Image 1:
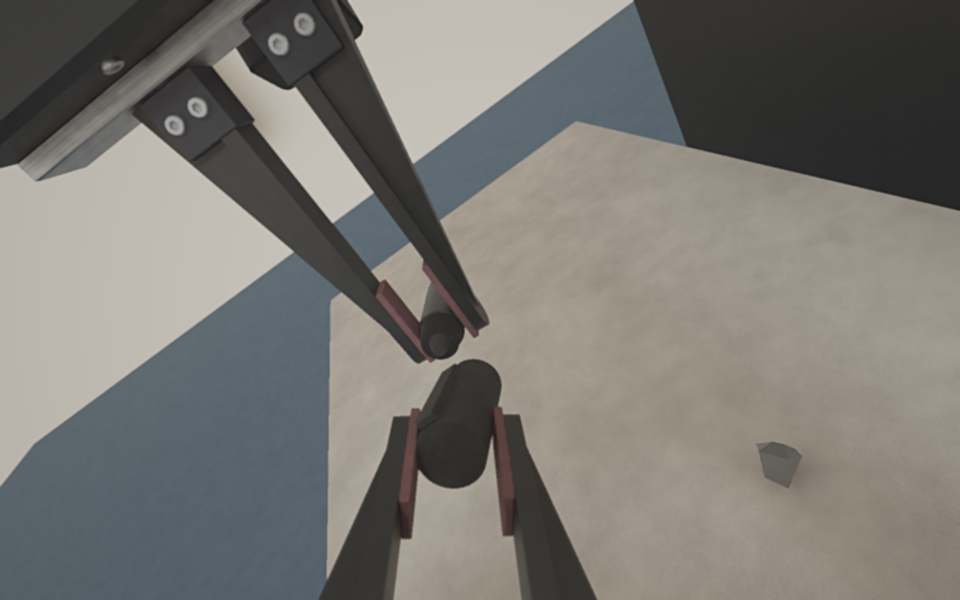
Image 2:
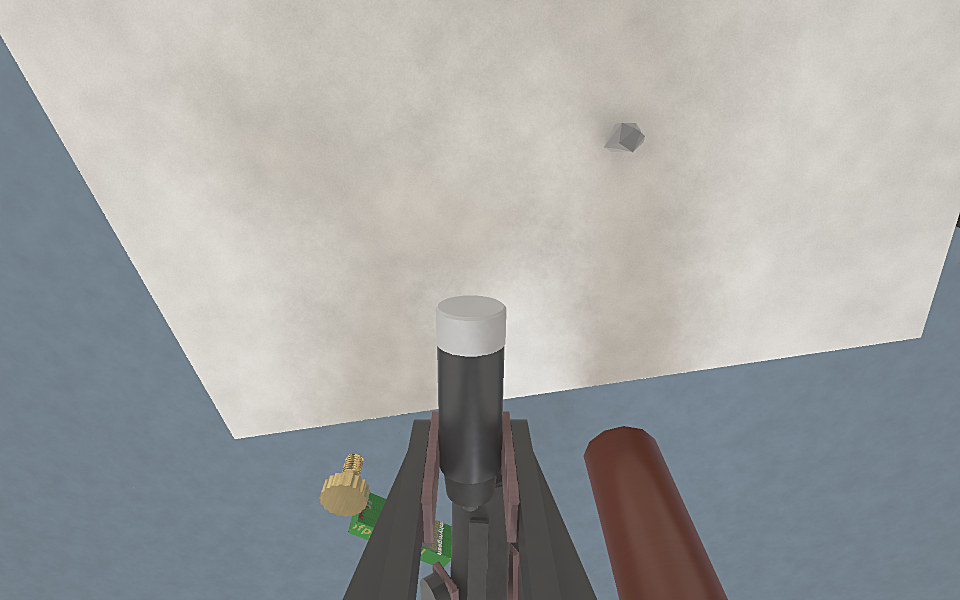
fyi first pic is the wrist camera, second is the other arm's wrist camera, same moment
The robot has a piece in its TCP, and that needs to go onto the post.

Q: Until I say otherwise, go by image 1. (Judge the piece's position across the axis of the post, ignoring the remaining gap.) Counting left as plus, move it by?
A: 12 mm

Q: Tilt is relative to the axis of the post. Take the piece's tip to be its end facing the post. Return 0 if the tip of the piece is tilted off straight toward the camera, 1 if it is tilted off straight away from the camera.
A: 1

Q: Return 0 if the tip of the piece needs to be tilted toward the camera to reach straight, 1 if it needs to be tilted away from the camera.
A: 0

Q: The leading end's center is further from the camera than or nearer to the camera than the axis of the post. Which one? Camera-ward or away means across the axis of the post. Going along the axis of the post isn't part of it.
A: Further

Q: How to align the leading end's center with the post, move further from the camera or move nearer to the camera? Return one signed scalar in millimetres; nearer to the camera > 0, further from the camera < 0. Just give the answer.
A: 10

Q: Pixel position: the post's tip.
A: (438, 350)

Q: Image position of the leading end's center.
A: (474, 384)

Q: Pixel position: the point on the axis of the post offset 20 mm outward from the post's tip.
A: (433, 387)

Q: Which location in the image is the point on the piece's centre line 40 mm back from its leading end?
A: (451, 453)

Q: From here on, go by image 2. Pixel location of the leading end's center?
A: (482, 473)

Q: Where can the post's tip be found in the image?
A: (470, 505)

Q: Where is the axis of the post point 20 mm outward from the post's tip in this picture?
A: (470, 566)

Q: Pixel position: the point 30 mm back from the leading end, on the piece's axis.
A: (479, 571)

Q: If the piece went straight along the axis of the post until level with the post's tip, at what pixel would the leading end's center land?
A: (482, 467)

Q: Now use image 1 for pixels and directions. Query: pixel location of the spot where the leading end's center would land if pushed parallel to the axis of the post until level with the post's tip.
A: (474, 380)

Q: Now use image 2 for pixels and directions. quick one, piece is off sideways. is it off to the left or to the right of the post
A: to the right

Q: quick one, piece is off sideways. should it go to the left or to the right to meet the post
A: to the left
